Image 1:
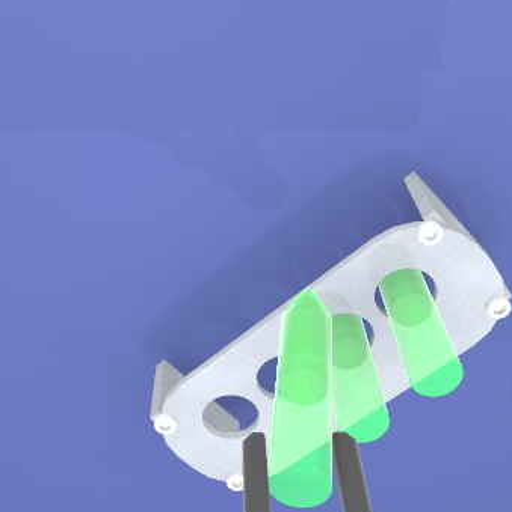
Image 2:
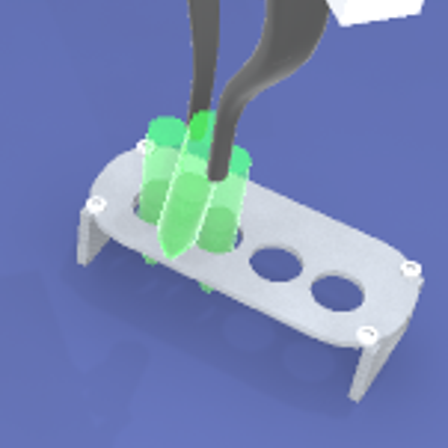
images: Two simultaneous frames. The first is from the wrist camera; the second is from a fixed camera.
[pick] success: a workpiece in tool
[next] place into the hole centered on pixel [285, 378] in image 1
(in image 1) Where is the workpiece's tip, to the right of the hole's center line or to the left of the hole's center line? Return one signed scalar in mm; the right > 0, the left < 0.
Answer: 7.4
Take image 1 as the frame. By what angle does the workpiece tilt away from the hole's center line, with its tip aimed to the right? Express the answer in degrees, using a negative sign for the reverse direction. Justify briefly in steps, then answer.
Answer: Tip at [308, 293]
30 mm back along its center line: [303, 399]
If it were straight, that would be at [325, 392]
The difference has a component of 23.2 px to the left
At about 5.82 px/mm, that's 23.2 / 5.82 = 4.0 mm
Its rear end leans asin(4.0 / 30) = 8° that way, so its tip points to the right
Answer: 8
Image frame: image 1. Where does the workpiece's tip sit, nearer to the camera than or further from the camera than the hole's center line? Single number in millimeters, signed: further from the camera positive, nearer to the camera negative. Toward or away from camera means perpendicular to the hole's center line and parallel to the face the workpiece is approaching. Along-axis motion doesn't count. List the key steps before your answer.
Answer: Image 1: tip at [308, 293], hole at [285, 378]
Image 2: tip at [169, 255], hole at [276, 261]
Let g be the gap along the axis, d the offset away from image 1's camera, and s the offset to the right in image 1
s ≈ 7.4 mm
In image 1 it looks -16.7 mm out along the axis: 0.65 g + 0.76 d - 0.02 s = -16.7
In image 2 it looks -25.7 mm across the axis (right is positive): 0.78 d - 0.62 s = -25.7
Solving: g = 6.2 mm, d = -27.1 mm
Answer: -27.1
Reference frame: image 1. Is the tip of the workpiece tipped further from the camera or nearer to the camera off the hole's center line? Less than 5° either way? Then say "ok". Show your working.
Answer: If it were straight, the workpiece would be seen about 35° from end-on
It's seen about 38° from end-on
Its rear end leans 38 - 35 = 3° further from the camera, so its tip points nearer to the camera
Answer: ok
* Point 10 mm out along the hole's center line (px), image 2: [282, 234]
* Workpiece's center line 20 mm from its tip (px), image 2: [186, 205]
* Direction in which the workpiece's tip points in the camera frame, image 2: [-0.11, 0.52, 0.85]
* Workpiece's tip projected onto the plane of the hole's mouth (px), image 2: [167, 271]
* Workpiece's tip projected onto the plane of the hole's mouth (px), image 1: [305, 277]
